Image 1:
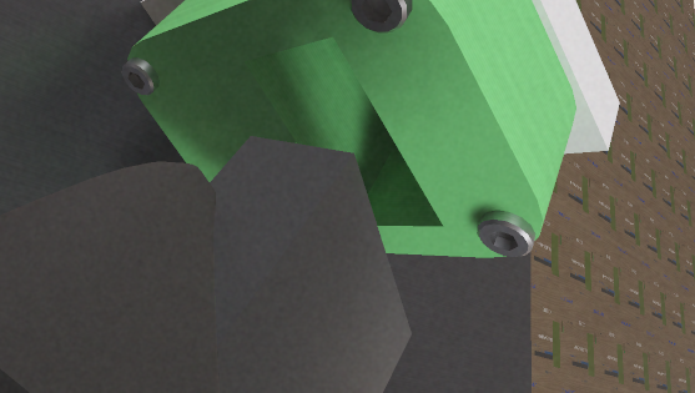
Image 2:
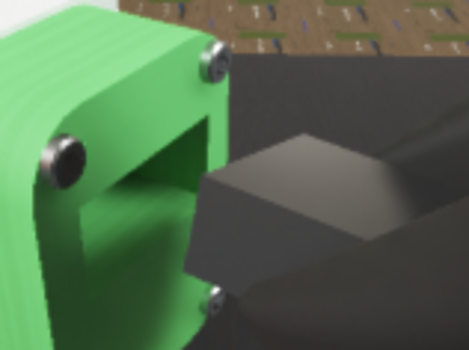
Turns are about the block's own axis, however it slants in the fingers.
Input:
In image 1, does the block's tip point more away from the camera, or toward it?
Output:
Away

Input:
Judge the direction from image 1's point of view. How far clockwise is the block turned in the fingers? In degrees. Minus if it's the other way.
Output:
15.5
